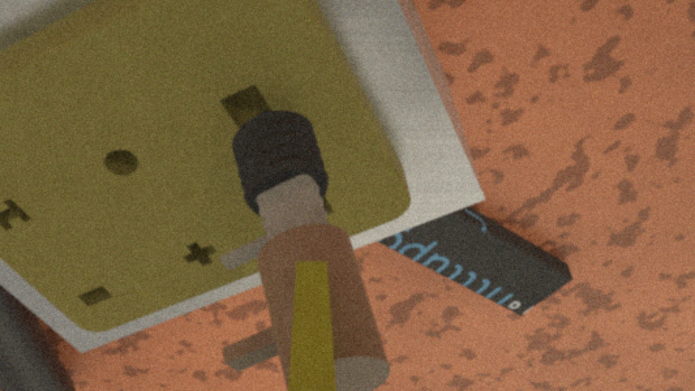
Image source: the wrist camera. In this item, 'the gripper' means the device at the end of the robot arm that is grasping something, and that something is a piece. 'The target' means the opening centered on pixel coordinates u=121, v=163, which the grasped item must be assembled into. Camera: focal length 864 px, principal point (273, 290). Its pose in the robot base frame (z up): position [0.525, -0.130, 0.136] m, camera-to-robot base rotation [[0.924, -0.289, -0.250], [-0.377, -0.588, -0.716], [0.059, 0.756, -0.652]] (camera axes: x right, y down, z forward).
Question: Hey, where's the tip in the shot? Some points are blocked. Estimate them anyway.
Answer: (267, 118)
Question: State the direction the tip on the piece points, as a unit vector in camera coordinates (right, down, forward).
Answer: [-0.20, -0.83, 0.52]
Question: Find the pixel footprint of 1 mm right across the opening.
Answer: 5.3
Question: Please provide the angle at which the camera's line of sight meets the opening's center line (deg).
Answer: 41.0 degrees
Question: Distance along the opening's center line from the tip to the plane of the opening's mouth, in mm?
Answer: 2 mm
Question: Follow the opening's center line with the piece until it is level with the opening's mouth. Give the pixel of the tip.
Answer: (266, 111)
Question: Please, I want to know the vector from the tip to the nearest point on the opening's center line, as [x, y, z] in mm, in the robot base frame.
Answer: [-30.0, 0.4, 0.0]
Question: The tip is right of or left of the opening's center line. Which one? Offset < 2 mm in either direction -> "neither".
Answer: Right
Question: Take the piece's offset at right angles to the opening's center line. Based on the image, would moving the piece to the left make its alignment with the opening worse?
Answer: No
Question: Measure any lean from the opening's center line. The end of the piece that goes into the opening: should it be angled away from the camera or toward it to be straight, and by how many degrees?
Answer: Away from the camera, 8.1°
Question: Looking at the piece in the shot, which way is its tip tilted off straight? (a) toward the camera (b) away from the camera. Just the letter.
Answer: a
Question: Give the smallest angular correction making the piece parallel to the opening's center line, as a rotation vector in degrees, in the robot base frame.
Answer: [-11, -4, 0]
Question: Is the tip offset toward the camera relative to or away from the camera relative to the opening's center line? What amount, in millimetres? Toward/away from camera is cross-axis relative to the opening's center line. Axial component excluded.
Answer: Toward, 13 mm
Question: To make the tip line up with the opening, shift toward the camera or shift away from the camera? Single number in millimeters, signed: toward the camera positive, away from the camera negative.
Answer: -13
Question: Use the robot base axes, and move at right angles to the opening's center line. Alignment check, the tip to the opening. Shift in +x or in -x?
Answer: -x
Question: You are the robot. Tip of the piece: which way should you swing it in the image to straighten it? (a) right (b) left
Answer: a
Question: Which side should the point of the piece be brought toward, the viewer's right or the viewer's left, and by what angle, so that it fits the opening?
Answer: The viewer's right, 8.9°
